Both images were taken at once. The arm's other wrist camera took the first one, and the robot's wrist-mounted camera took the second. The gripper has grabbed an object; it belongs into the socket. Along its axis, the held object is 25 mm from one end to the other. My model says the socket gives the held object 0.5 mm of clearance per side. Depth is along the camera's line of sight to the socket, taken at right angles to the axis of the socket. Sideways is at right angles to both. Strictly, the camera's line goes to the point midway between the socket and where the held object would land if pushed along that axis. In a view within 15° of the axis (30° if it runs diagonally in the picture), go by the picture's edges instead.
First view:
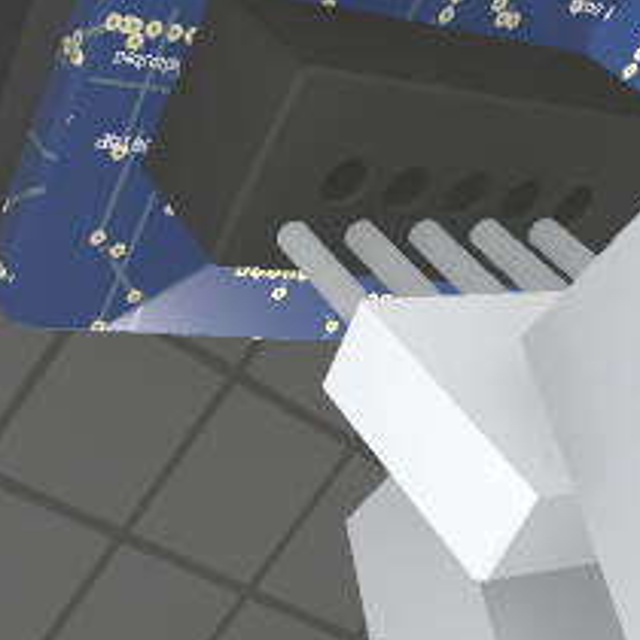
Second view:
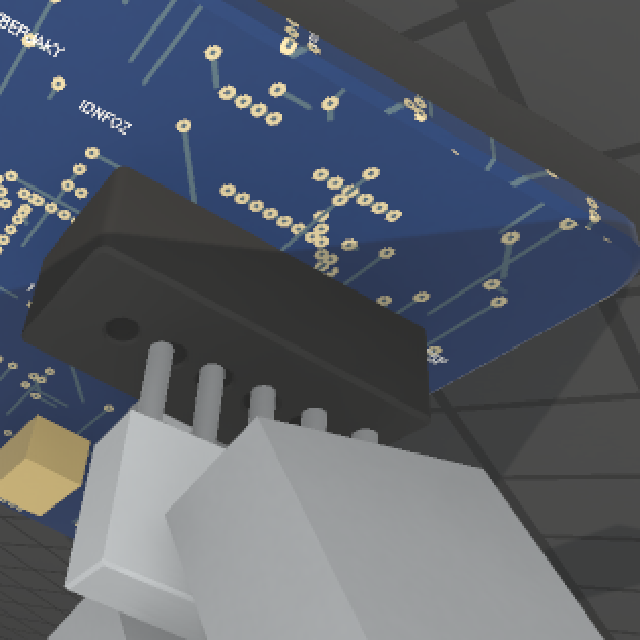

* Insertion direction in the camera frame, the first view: [-0.32, -0.61, 0.73]
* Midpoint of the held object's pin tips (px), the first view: [422, 232]
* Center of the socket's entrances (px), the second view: [215, 380]
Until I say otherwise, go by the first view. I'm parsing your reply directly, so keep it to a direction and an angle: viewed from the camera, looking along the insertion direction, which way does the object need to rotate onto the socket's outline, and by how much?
clockwise 6°
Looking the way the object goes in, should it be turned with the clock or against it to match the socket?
With it
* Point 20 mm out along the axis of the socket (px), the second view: [193, 562]
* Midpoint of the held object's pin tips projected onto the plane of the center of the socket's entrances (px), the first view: [412, 222]
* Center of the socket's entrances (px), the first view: [467, 196]
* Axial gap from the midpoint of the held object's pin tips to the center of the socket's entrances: 1.2 mm
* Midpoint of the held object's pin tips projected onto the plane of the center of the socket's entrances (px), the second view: [264, 383]
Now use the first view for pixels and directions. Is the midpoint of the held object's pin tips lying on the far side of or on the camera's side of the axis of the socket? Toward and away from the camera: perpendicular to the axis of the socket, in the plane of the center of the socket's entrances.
Camera's side
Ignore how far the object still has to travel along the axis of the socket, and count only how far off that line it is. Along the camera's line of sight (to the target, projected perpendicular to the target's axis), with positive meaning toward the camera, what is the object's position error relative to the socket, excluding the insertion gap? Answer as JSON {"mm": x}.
{"mm": 2.0}
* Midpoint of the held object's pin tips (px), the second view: [263, 392]
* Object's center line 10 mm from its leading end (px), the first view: [519, 326]
